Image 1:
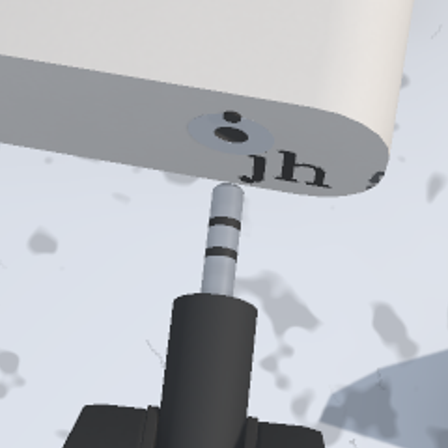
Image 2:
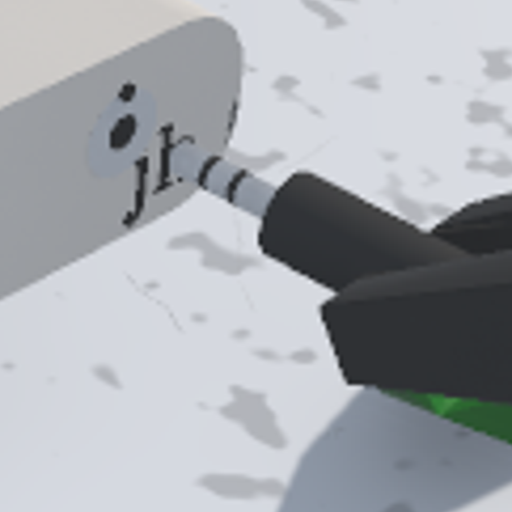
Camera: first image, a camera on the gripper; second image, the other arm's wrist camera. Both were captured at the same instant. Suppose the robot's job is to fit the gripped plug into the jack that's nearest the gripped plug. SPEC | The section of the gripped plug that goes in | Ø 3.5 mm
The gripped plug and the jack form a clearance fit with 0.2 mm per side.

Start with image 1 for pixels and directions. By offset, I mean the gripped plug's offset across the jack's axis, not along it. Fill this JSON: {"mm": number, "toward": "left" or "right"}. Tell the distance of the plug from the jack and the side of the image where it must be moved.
{"mm": 0.9, "toward": "left"}

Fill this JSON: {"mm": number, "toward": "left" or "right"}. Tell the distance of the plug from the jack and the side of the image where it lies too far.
{"mm": 0.9, "toward": "right"}

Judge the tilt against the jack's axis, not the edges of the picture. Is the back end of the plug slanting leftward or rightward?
It slants rightward.

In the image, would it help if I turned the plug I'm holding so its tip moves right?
Yes
